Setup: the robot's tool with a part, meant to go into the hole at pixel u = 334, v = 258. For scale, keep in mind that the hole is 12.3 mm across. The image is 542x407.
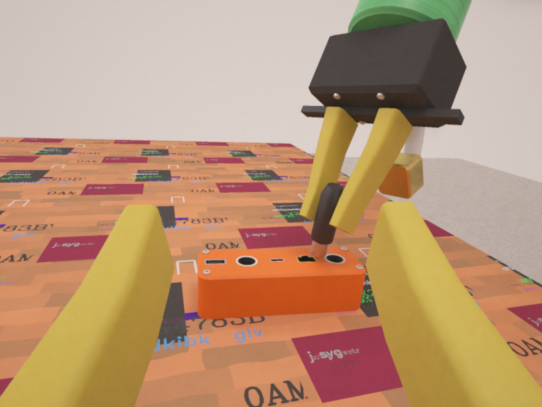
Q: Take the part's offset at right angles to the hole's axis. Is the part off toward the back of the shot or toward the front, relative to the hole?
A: Toward the front

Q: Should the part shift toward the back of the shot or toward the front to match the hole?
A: Toward the back

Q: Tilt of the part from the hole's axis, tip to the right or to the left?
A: left

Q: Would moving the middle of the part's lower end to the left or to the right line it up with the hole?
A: right

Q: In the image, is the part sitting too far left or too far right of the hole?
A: Left

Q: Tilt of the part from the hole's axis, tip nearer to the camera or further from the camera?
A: further

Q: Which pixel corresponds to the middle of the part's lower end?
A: [317, 254]

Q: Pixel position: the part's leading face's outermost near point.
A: [316, 257]

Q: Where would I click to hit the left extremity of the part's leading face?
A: [312, 253]

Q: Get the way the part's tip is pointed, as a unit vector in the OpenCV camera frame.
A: [-0.15, 0.88, 0.45]

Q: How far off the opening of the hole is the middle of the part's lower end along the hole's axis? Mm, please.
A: 2.4 mm

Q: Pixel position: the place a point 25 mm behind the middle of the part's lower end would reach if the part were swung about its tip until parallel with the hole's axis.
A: [321, 222]

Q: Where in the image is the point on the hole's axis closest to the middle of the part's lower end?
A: [335, 255]

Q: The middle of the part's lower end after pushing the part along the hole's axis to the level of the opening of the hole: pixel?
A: [317, 257]

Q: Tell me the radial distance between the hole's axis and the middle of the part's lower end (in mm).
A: 12.6
